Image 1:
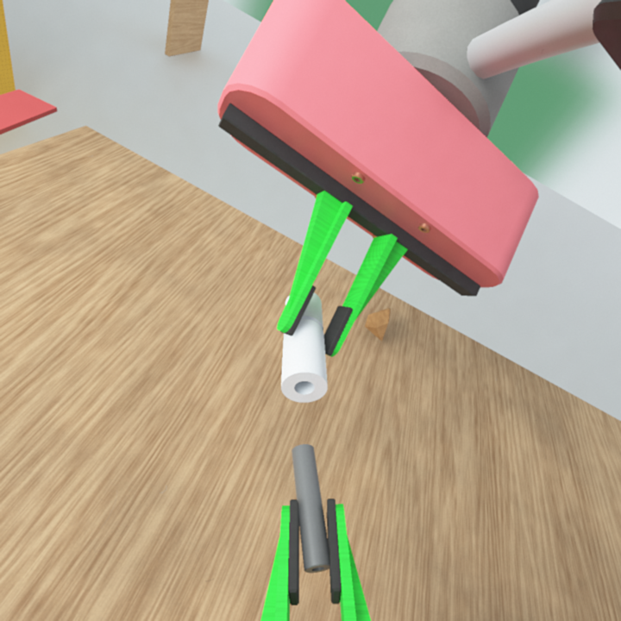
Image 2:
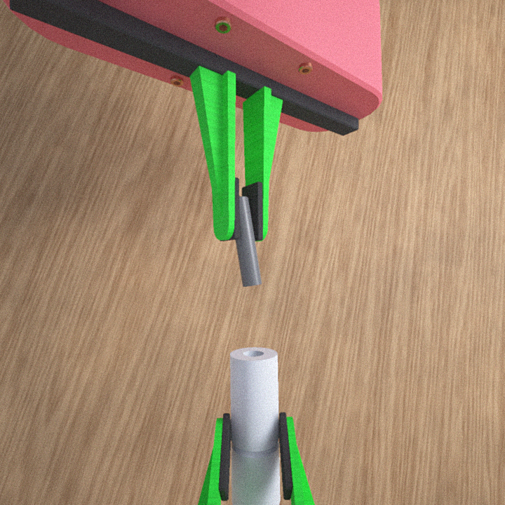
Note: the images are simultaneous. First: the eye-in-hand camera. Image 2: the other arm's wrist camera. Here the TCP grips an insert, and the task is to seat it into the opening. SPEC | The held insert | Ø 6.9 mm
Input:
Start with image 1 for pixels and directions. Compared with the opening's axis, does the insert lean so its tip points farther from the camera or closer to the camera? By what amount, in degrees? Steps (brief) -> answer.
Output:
If it were straight, the insert would be seen about 58° from end-on
It's seen about 64° from end-on
Its tail end leans 64 - 58 = 6° farther from the camera, so its tip points closer to the camera
Final answer: 6° closer
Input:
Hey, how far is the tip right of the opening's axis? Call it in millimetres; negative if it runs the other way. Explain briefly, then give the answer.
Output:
Tip at (302, 449), opening at (304, 387)
Gap along the axis ≈ 23.4 mm
Pushed straight in, it lands at (302, 390)
Its miss has a component of 1.9 px left
Scale that way ≈ 2.83 px/mm
Offset = 1.9 / 2.83 = 0.7 mm
Final answer: -0.7
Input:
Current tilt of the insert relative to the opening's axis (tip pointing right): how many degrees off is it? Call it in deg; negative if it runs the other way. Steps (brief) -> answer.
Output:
Tip at (302, 449)
30 mm back along its center line: (317, 563)
If it were straight, that would be at (303, 561)
The difference has a component of 13.9 px right
At about 4.04 px/mm, that's 13.9 / 4.04 = 3.4 mm
Its tail end leans asin(3.4 / 30) = 7° that way, so its tip points left
Final answer: -7
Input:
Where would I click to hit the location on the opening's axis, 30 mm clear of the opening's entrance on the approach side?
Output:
(305, 468)
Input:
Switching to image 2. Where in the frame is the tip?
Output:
(252, 285)
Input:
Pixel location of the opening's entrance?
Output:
(253, 353)
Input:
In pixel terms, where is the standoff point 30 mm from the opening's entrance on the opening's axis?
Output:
(252, 266)
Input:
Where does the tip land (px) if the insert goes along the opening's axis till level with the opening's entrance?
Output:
(253, 352)
